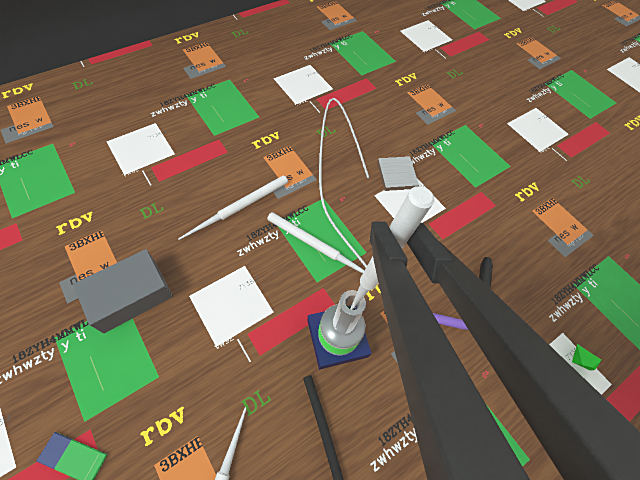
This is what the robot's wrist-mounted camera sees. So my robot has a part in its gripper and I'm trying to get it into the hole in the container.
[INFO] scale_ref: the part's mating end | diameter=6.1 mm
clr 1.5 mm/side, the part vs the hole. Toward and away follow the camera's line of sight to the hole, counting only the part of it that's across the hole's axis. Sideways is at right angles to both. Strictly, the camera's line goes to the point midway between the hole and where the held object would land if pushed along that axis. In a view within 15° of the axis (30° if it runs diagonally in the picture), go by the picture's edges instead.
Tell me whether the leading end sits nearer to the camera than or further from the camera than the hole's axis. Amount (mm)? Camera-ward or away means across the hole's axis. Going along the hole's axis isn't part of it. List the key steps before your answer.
Leading end at [351, 308], hole at [352, 302]
Gap along the axis ≈ 3.3 mm
Pushed straight in, it lands at [350, 310]
Its miss has a component of 8.1 px nearer to the camera
Scale that way ≈ 1.58 px/mm
Offset = 8.1 / 1.58 = 5.1 mm
So: Nearer, 5.1 mm
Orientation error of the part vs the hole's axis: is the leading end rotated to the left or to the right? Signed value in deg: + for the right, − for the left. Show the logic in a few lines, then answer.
Leading end at [351, 308]
50 mm back along its center line: [372, 275]
If it were straight, that would be at [366, 275]
The difference has a component of 5.6 px to the right
At about 2.16 px/mm, that's 5.6 / 2.16 = 2.6 mm
Its rear end leans asin(2.6 / 50) = 3° that way, so its leading end points to the left
So: -3
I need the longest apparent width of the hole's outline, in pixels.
15 px
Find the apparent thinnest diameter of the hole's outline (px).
14 px
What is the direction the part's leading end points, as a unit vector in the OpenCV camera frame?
[-0.12, 0.47, 0.87]
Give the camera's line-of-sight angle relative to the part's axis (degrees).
22°
